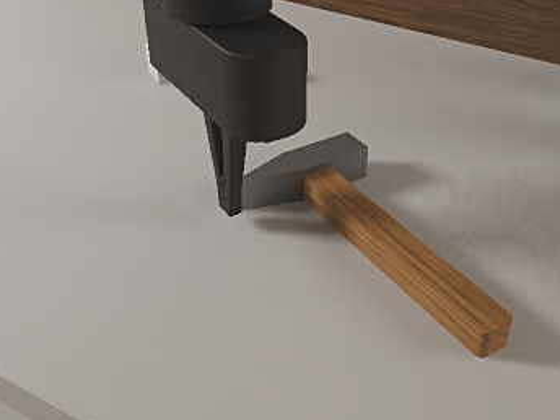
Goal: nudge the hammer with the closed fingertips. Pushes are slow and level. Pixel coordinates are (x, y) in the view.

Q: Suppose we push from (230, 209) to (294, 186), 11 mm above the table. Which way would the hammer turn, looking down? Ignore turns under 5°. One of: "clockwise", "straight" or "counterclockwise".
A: clockwise
